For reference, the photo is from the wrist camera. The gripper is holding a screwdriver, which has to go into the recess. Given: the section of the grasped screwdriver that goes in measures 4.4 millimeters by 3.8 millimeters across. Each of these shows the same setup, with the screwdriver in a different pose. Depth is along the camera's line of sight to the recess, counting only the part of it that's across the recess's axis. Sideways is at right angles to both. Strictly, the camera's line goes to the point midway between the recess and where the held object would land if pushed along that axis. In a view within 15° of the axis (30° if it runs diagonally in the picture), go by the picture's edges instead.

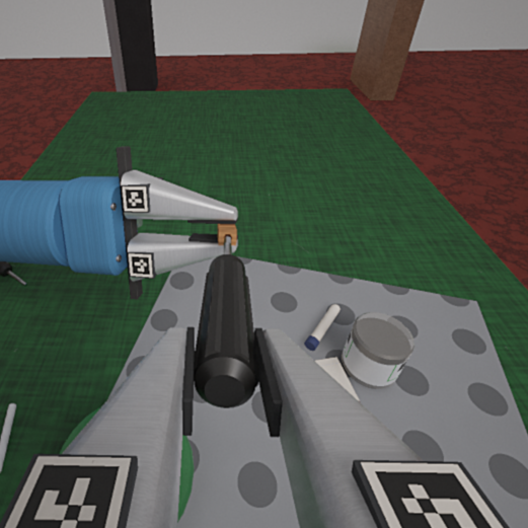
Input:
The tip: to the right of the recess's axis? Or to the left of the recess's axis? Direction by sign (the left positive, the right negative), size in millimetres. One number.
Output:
0.1

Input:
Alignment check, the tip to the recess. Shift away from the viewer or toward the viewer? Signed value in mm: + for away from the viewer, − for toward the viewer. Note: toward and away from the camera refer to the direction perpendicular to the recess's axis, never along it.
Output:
1.4
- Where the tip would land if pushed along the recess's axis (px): (226, 235)

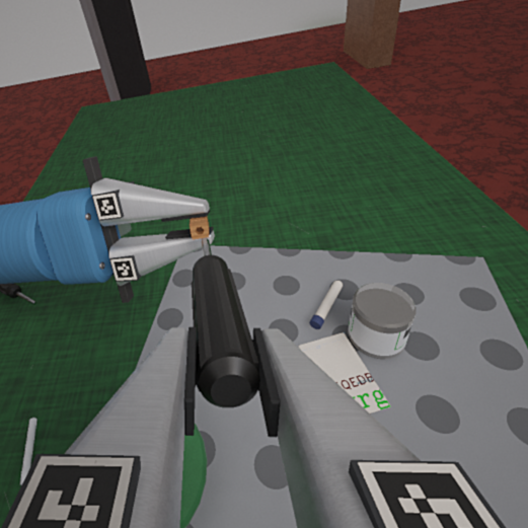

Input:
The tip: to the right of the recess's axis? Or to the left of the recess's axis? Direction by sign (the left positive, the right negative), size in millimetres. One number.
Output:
-3.2

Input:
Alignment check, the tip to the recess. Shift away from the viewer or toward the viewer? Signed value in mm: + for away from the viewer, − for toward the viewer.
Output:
-2.0

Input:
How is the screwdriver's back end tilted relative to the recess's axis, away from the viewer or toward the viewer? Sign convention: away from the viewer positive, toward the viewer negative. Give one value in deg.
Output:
0
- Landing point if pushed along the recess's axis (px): (204, 234)

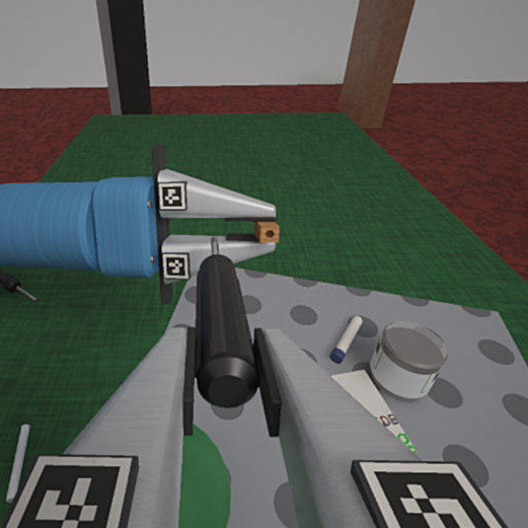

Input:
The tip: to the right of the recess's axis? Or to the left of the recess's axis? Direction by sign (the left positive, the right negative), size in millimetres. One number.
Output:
28.7

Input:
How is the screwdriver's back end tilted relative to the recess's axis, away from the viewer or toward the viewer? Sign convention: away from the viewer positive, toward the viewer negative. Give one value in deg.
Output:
4
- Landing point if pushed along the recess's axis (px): (214, 239)

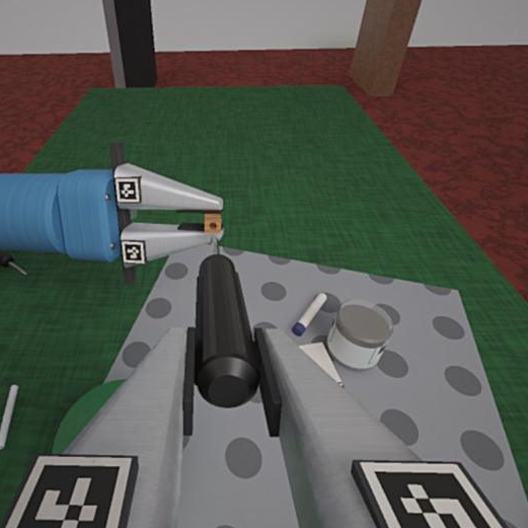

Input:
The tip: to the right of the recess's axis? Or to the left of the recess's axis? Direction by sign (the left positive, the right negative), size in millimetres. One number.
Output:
0.0

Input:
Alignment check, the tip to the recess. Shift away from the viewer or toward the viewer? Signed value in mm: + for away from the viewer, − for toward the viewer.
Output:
0.0

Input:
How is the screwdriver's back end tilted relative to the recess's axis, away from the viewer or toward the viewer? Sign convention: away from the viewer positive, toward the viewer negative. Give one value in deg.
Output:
0
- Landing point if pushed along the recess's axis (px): (212, 226)

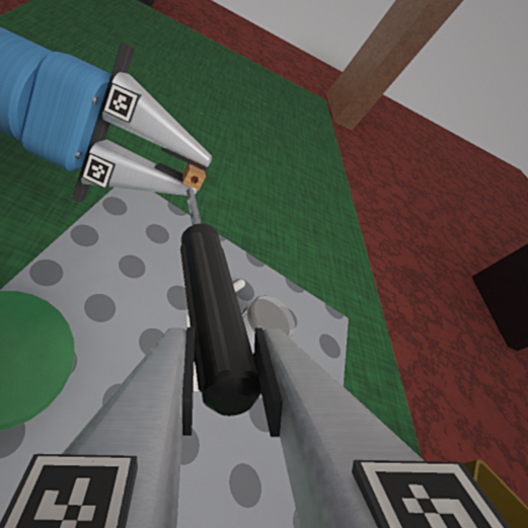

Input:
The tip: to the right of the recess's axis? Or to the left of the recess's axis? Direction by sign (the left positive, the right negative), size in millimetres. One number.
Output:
2.9

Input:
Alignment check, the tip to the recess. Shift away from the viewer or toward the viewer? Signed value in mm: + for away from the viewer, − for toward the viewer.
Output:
1.4

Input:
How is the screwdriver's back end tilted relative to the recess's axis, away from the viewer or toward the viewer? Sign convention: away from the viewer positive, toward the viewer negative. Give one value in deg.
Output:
11
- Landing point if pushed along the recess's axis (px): (189, 178)

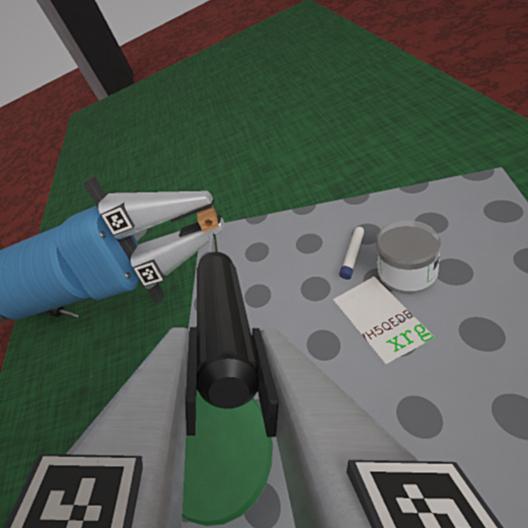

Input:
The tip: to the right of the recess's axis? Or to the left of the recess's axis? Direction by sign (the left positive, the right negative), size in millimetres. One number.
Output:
-1.2

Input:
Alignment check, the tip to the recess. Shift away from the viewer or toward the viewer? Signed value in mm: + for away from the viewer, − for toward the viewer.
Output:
0.1

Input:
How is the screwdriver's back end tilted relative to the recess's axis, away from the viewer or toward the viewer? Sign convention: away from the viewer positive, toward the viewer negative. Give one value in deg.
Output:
-3
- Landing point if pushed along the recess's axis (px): (210, 222)

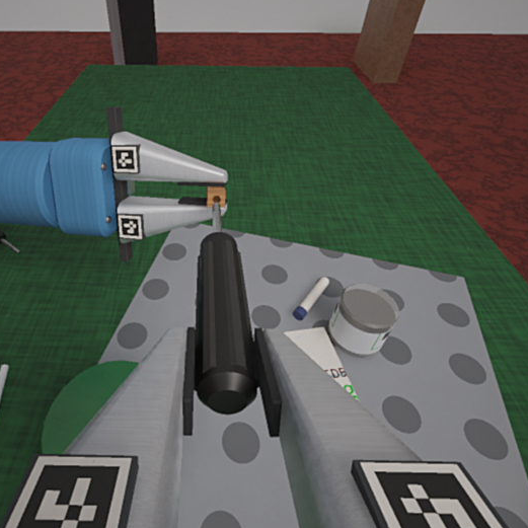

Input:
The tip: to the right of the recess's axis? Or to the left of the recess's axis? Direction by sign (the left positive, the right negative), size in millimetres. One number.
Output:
0.5

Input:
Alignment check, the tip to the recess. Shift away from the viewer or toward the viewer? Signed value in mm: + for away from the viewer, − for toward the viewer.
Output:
1.4

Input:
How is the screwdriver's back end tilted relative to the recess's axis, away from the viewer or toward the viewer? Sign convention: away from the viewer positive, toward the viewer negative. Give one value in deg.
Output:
10
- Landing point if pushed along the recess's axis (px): (215, 197)

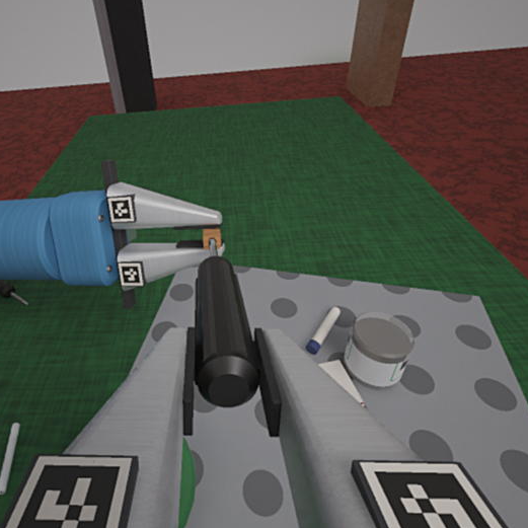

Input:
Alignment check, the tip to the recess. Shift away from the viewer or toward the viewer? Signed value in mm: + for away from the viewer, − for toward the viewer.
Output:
2.9

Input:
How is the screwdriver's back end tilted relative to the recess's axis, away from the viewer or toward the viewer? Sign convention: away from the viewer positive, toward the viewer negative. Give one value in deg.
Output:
2
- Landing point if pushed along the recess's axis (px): (211, 237)
